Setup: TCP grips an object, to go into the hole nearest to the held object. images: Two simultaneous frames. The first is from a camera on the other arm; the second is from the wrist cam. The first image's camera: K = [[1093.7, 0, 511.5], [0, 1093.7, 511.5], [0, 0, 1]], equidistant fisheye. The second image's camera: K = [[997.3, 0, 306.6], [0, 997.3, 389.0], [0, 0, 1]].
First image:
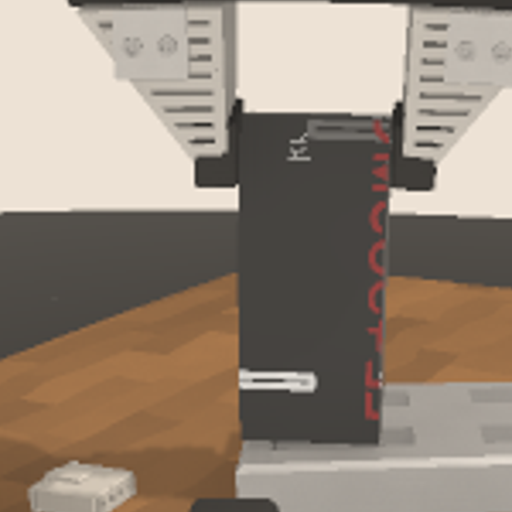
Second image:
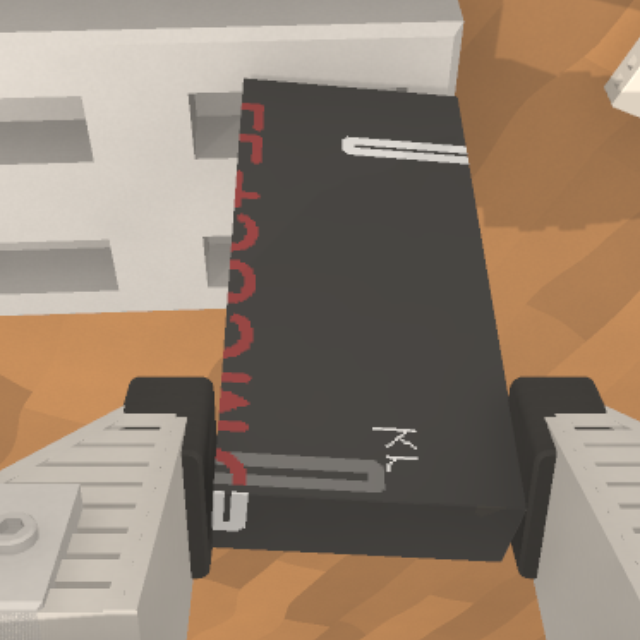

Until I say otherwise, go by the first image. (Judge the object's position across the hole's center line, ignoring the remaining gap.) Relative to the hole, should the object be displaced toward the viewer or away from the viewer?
Away from the viewer

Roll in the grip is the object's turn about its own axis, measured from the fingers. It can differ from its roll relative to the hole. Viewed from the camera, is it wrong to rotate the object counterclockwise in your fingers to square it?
No

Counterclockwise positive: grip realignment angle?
+6°

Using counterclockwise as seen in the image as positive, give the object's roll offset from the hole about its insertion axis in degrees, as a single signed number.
-6

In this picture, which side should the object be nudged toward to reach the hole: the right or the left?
It should be nudged toward the right.

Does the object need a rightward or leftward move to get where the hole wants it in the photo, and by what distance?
Rightward, 8.5 mm

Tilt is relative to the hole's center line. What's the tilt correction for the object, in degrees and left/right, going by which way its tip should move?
3° right
